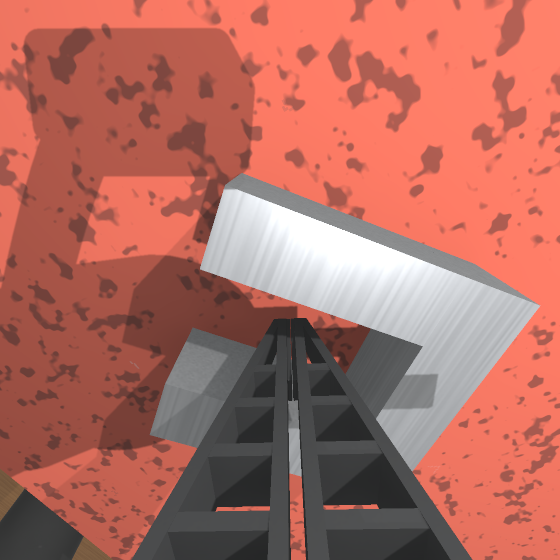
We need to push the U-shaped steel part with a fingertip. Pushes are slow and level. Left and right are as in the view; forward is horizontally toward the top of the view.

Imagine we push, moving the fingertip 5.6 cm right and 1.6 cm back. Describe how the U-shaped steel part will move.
It slides along with almost no turn.
